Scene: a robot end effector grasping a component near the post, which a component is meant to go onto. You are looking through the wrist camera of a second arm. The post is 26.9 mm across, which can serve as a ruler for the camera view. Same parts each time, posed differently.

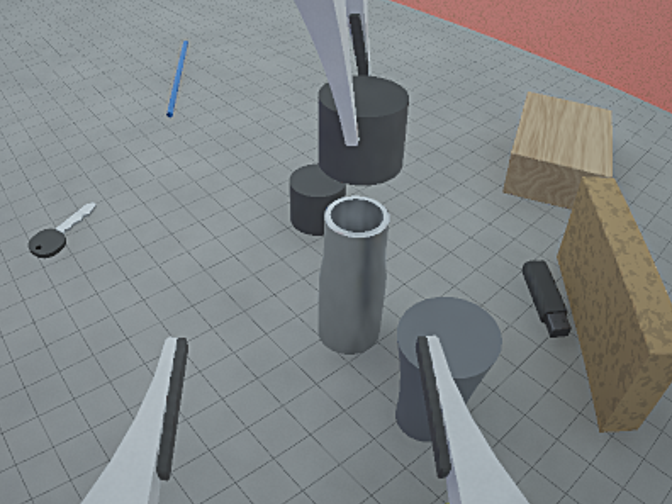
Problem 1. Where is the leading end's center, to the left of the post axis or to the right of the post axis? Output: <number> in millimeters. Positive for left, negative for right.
0
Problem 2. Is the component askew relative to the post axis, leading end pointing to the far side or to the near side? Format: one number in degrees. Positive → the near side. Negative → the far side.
0
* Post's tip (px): [357, 215]
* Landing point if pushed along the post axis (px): [357, 215]
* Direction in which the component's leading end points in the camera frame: [0.03, 0.85, 0.53]

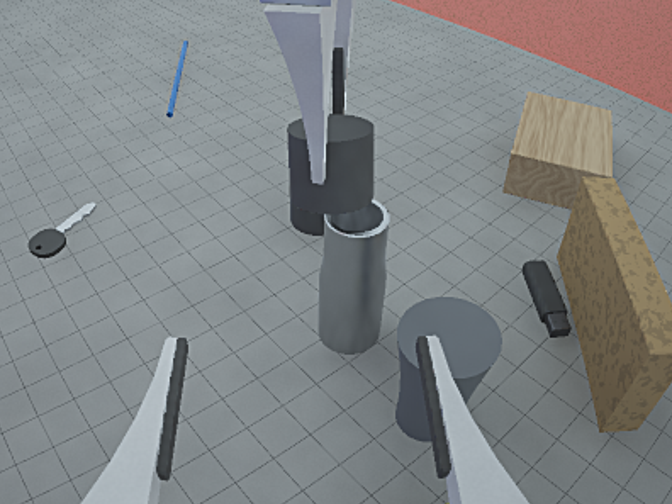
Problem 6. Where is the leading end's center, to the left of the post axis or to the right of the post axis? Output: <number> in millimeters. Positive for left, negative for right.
10
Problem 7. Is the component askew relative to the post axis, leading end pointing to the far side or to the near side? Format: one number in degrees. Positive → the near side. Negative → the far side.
12
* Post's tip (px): [357, 215]
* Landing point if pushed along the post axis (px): [331, 219]
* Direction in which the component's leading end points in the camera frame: [0.05, 0.94, 0.34]

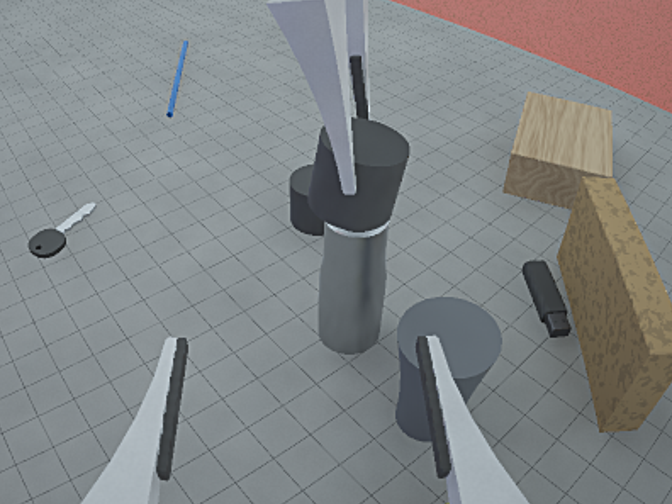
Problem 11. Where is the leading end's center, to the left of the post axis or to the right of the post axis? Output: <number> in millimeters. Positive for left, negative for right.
3
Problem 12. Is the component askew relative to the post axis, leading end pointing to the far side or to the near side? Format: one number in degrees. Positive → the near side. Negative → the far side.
2
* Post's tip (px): [357, 215]
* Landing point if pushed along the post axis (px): [348, 232]
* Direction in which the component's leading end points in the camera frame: [-0.13, 0.84, 0.52]

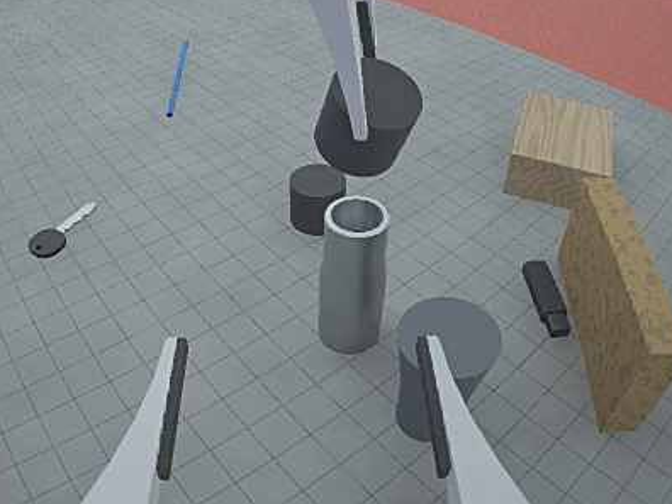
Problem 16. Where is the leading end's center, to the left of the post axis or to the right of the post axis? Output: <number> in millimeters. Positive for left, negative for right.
2
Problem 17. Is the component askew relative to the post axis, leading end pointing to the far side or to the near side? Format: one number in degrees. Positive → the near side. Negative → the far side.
-20
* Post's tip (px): [357, 215]
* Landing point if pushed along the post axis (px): [352, 212]
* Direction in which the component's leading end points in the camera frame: [-0.17, 0.59, 0.79]

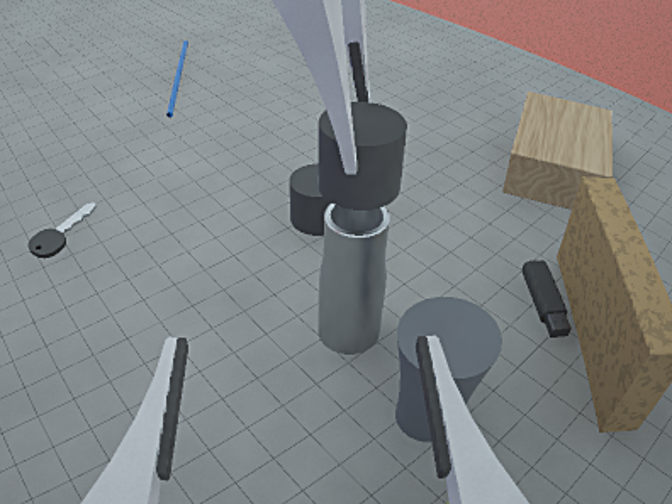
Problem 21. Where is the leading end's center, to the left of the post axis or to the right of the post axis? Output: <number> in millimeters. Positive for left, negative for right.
0
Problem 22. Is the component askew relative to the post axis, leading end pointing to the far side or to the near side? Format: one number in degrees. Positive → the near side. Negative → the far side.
0
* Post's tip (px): [357, 215]
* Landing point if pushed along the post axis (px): [357, 215]
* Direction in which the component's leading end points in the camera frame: [0.02, 0.85, 0.53]

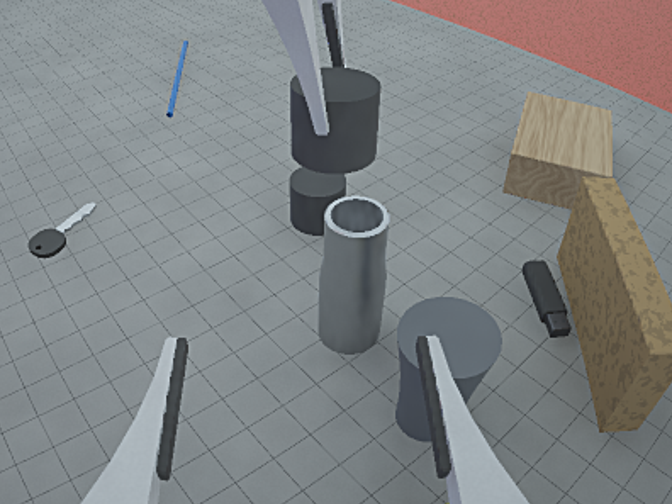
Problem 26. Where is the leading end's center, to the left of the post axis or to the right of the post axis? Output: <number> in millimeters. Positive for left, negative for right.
10
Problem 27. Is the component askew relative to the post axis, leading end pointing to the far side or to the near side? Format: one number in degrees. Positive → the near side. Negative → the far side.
3
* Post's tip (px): [357, 215]
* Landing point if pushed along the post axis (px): [331, 212]
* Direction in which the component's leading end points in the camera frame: [0.01, 0.88, 0.48]

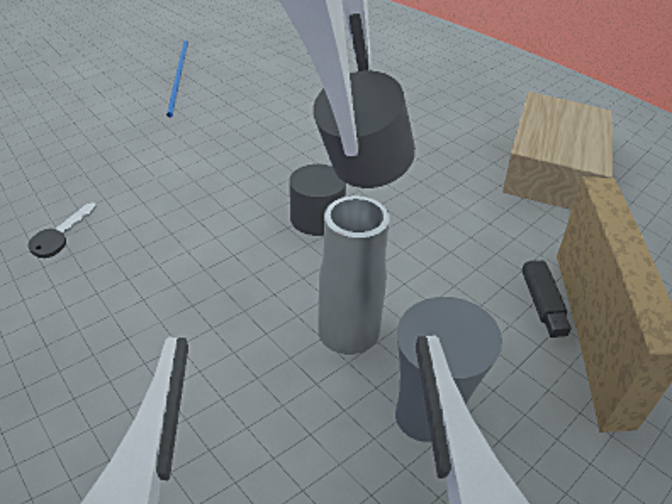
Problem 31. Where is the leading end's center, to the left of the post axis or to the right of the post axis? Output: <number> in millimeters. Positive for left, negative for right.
-5
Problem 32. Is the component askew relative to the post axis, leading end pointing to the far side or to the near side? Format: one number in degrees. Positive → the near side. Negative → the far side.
-17
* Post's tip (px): [357, 215]
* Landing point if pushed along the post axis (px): [369, 212]
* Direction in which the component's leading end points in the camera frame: [0.30, 0.65, 0.70]

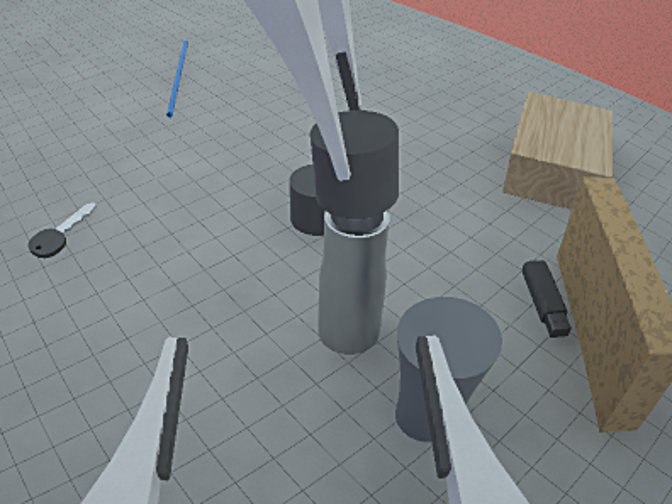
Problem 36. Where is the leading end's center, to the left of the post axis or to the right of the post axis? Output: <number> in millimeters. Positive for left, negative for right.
0
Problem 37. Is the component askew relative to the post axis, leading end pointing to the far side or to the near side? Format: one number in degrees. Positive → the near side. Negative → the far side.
1
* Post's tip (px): [357, 215]
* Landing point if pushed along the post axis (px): [356, 218]
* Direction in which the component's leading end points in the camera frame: [0.11, 0.86, 0.50]
